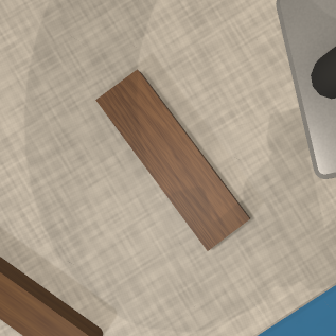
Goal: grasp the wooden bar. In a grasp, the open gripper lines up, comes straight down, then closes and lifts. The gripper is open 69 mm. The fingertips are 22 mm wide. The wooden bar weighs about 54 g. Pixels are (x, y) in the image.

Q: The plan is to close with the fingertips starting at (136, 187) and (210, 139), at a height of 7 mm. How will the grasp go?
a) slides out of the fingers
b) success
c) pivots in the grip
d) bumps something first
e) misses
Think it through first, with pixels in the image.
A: Way in: clear.
The fingers overlap it by 8 mm from their tips.
Width at the pads: 41 mm
Once gripped, the pads press on it head-on.
Weight: about 54 g
Center of mass: (174, 159), 2 mm horizontally from the middle of where it's gripped
The pads can hold that.
Answer: b
